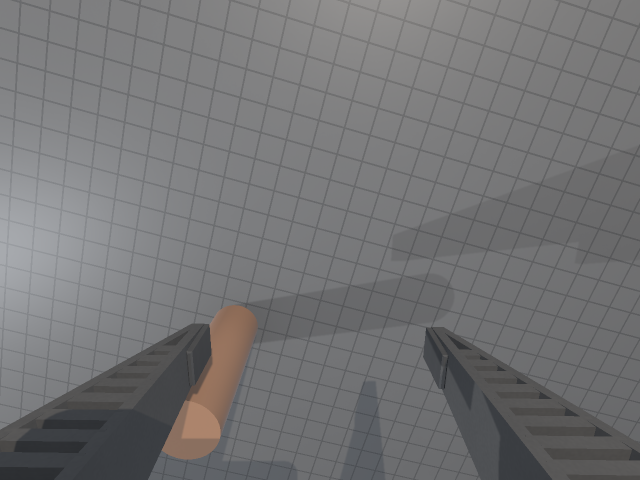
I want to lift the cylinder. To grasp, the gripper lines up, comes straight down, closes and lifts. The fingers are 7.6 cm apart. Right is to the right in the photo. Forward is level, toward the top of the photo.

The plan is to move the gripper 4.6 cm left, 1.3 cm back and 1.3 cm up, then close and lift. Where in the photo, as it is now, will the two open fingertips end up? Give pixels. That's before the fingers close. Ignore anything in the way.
(63, 393) and (293, 397)

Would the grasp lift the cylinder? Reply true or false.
false

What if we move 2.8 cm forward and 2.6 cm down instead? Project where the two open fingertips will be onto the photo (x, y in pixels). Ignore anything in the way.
(224, 245) and (411, 248)
